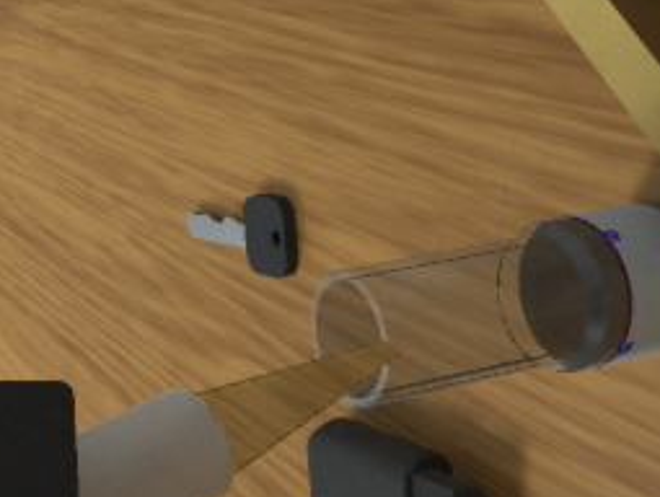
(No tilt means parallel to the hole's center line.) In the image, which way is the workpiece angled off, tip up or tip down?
Tip up

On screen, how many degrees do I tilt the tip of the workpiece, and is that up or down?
12°, down

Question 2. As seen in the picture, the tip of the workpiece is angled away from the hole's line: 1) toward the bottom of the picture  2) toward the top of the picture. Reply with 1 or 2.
2

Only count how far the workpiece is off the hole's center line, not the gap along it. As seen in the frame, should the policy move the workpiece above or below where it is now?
Above

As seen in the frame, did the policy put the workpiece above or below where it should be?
Below

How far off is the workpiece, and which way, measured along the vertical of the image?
2.3 mm toward the bottom

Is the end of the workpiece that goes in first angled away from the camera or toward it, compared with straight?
away

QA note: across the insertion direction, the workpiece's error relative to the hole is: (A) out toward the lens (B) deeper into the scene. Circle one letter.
A

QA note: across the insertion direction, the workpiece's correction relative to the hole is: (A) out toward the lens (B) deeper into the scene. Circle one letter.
B

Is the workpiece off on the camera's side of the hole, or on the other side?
the camera's side
